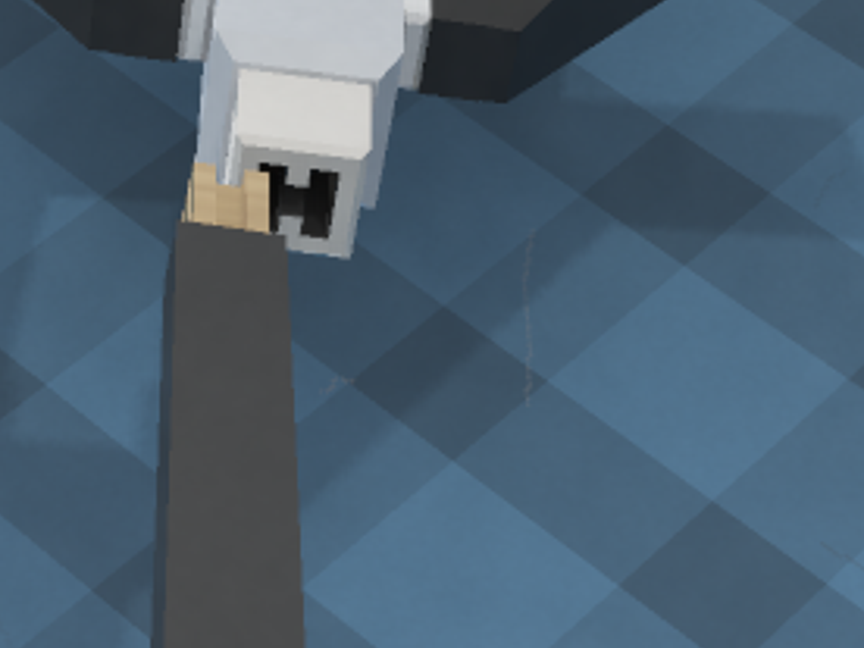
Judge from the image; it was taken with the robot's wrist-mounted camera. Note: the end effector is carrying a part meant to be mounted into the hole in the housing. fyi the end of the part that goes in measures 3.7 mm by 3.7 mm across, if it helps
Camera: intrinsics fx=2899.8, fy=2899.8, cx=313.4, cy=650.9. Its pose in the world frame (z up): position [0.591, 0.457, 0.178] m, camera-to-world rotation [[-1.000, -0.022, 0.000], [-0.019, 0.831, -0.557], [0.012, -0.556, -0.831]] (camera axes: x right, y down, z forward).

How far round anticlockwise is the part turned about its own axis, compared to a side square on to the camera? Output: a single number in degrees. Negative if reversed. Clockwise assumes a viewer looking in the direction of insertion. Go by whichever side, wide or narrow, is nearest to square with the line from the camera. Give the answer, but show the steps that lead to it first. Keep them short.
Across its tip, its midline runs from x=187, y=191 to x=261, y=202
Square to the camera, that would run from x=187, y=196 to x=262, y=196
So it's rolled about 10° clockwise
So: -10
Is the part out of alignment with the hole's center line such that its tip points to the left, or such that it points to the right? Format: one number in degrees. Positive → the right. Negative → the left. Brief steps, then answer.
Tip at x=224, y=196
20 mm back along its center line: x=225, y=457
If it were straight, that would be at x=207, y=457
The difference has a component of 18.1 px to the right
At about 22.7 px/mm, that's 18.1 / 22.7 = 0.8 mm
Its tail end leans asin(0.8 / 20) = 2° that way, so its tip points to the left
So: -2
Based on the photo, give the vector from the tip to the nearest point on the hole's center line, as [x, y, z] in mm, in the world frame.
[-3.4, 0.4, -1.8]
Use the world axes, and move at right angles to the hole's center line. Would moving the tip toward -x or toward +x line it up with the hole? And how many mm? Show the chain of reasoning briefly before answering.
Move to the right ≈ 3.5 mm, along [-1.00, 0.01, -0.04]
Move away from the viewer ≈ 1.7 mm, along [0.04, 0.22, -0.97]
x: 3.5 × -1.0 + 1.7 × 0.04 = -3.4 mm
So: -x, 3.4 mm
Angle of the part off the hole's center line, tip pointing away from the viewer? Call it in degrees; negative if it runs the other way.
0
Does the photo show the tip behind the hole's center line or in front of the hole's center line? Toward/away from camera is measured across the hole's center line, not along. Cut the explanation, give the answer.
in front
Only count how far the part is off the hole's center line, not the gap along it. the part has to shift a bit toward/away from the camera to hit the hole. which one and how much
away, 1.7 mm
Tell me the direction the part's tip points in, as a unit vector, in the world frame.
[0.04, -0.97, -0.22]
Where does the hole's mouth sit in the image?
x=294, y=201
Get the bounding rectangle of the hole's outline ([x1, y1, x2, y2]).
[250, 164, 338, 237]
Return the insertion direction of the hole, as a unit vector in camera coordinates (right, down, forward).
[0.02, -0.69, 0.73]
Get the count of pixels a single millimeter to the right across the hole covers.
19.9
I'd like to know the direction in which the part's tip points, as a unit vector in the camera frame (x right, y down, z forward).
[-0.02, -0.69, 0.73]
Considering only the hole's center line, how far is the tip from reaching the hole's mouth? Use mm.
2.5 mm
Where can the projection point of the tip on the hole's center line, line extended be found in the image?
x=293, y=230
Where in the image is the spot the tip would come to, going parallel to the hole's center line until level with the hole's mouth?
x=226, y=168
